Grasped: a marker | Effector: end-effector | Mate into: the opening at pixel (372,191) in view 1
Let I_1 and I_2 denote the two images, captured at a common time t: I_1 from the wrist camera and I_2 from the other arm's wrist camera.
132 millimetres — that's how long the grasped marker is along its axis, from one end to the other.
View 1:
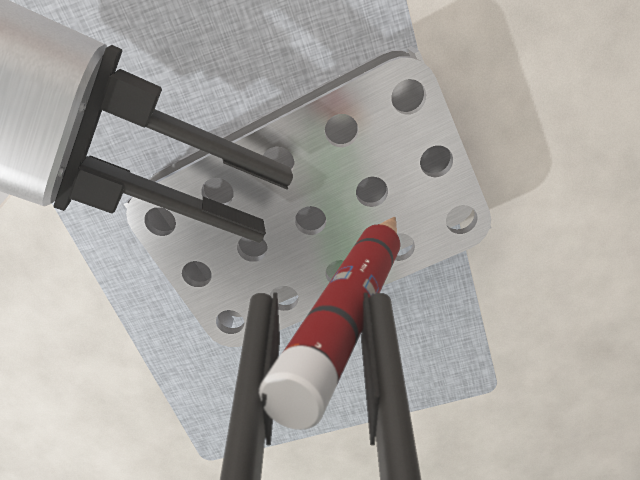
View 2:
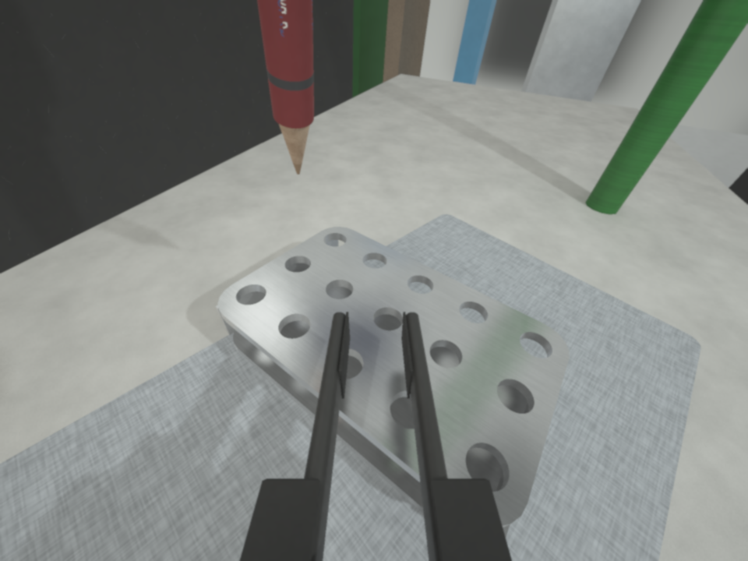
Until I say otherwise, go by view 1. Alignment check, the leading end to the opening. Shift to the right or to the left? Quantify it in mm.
left, 7 mm

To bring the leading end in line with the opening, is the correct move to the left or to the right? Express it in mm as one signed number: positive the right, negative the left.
-7

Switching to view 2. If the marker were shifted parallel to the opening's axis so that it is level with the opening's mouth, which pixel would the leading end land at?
(312, 295)

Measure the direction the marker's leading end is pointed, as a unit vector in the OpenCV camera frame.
[-0.16, 0.48, 0.86]

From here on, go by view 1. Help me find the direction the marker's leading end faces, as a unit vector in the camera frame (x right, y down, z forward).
[0.31, -0.37, 0.88]

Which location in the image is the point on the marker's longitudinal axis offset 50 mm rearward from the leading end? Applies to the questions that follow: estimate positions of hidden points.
(369, 262)

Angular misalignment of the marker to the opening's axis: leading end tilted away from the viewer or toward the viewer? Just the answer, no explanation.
away

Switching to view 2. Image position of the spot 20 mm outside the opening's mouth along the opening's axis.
(339, 268)

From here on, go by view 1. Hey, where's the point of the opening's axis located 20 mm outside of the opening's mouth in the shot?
(374, 203)

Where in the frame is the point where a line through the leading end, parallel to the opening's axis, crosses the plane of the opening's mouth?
(376, 161)

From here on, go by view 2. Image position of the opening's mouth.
(339, 289)

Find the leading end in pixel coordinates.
(298, 173)

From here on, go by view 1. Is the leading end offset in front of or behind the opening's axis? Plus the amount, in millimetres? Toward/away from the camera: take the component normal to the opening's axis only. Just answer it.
in front, 19 mm

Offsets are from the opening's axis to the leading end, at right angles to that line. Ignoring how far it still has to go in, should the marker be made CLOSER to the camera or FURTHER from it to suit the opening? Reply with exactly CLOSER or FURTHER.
FURTHER

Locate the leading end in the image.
(394, 218)

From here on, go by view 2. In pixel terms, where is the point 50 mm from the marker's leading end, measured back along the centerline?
(290, 64)

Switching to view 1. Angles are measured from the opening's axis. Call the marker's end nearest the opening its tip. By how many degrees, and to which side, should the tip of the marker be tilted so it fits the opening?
16° to the left

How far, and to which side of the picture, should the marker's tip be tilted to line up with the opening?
16° to the left
